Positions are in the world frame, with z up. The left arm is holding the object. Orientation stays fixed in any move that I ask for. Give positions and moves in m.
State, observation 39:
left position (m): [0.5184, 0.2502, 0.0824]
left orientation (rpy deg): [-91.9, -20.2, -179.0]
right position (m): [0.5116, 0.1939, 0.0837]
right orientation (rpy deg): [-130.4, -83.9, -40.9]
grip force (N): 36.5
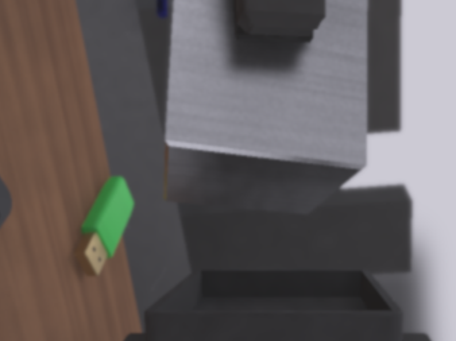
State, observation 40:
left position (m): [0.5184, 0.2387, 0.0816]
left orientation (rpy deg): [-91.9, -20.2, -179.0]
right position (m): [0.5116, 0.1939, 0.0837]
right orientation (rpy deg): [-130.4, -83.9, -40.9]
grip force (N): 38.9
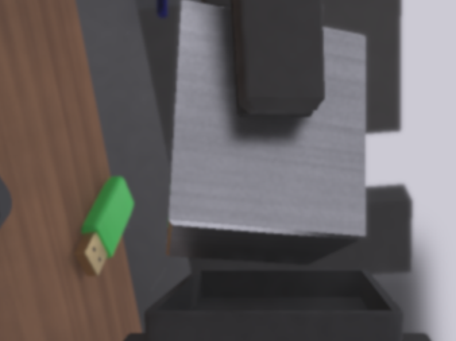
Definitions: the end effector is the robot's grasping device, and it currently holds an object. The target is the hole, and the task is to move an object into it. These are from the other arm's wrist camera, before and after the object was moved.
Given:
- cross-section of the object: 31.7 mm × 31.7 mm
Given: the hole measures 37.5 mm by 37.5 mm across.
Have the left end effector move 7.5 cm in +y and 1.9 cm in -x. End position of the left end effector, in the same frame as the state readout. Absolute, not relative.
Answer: [0.4994, 0.3137, 0.0816]
